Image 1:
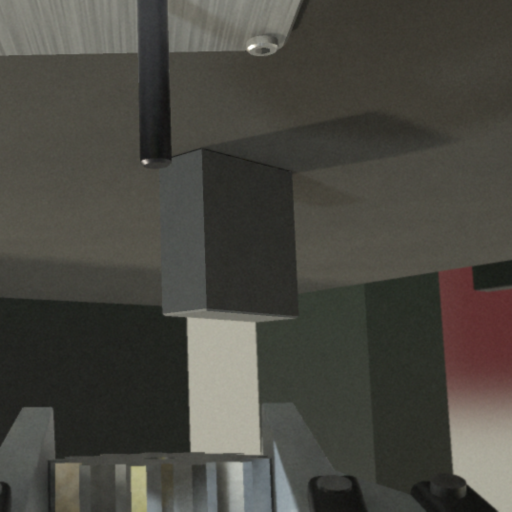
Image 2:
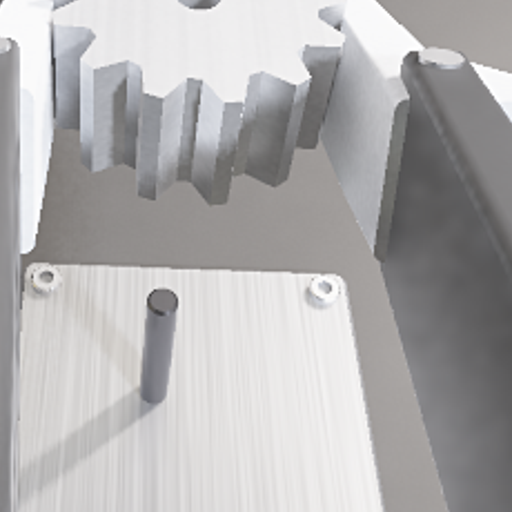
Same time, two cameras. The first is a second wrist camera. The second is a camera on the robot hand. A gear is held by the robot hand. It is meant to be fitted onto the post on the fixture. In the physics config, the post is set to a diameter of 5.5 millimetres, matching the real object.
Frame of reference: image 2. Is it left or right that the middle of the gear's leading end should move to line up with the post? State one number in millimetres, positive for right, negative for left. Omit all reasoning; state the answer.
-0.5
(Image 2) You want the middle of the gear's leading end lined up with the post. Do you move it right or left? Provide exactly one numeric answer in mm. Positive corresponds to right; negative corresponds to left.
-0.5
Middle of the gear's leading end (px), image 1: (159, 458)
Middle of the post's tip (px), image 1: (155, 165)
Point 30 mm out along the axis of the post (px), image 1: (159, 338)
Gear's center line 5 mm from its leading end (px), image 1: (159, 489)
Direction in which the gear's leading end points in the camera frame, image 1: [-0.02, -0.99, 0.17]
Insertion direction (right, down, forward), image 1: [-0.02, -0.99, 0.16]
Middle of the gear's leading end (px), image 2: (187, 97)
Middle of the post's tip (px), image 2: (162, 299)
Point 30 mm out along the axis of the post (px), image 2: (174, 189)
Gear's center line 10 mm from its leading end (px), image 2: (193, 43)
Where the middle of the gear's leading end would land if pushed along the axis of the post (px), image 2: (165, 300)
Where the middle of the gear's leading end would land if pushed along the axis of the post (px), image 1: (153, 165)
